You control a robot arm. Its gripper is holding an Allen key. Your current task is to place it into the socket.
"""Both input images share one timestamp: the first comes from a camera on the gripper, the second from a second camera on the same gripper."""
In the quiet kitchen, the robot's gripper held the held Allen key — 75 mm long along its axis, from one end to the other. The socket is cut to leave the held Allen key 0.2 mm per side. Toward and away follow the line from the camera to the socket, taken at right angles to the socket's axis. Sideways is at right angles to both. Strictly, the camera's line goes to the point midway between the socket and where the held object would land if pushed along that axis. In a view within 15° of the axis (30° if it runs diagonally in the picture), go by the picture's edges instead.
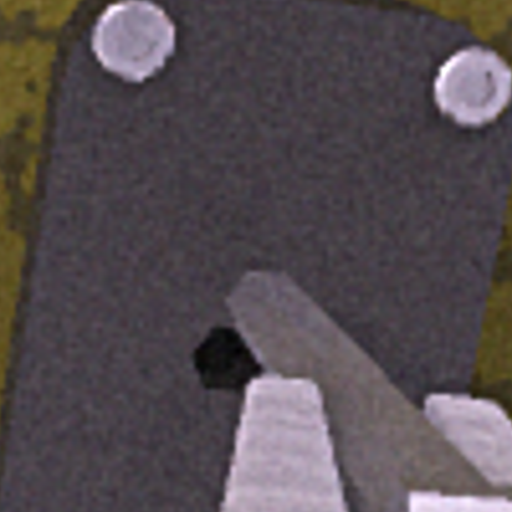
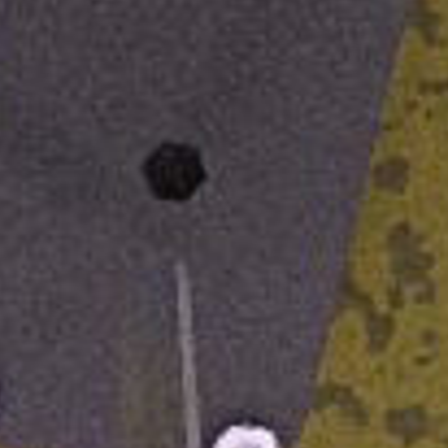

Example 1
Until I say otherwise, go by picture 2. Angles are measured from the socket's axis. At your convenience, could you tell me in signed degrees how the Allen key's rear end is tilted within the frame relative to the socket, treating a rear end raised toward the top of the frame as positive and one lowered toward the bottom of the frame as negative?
-7°
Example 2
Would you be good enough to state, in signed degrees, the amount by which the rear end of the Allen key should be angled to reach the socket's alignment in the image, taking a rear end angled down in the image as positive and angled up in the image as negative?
-7°
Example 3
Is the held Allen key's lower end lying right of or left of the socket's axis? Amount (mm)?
1.4 mm left
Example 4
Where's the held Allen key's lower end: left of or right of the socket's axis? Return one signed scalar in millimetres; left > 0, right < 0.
1.4
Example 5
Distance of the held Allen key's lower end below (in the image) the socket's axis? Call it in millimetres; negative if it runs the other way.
8.0
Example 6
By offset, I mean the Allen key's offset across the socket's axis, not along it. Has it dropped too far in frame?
Yes
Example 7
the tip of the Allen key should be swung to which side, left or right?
right
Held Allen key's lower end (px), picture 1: (262, 304)
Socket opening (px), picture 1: (228, 359)
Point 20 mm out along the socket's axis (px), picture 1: (263, 435)
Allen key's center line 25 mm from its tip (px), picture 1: (308, 360)
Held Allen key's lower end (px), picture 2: (154, 272)
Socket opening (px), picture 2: (173, 172)
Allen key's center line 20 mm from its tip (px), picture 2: (157, 360)
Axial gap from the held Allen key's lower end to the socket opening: 9.6 mm
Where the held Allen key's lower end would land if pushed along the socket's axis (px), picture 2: (156, 247)
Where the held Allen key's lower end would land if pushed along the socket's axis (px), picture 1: (245, 275)
